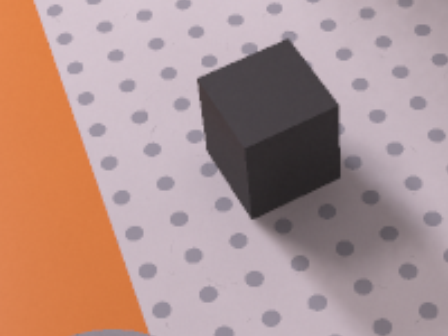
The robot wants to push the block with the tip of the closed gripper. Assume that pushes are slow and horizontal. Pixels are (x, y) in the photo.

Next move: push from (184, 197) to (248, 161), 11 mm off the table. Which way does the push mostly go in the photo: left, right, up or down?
right

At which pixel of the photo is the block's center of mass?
(270, 129)

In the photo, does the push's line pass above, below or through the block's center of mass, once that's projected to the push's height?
Through it

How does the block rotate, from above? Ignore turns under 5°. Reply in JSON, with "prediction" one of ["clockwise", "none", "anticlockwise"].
{"prediction": "none"}
